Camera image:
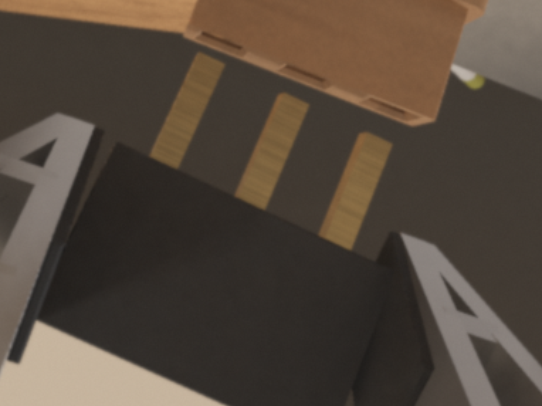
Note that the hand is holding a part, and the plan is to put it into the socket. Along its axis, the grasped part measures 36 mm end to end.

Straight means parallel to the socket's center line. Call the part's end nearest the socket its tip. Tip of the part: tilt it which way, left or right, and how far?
4° to the left

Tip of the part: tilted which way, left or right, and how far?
4° to the right

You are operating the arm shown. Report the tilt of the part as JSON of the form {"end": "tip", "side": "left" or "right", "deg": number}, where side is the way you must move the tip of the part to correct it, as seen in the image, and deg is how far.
{"end": "tip", "side": "left", "deg": 4}
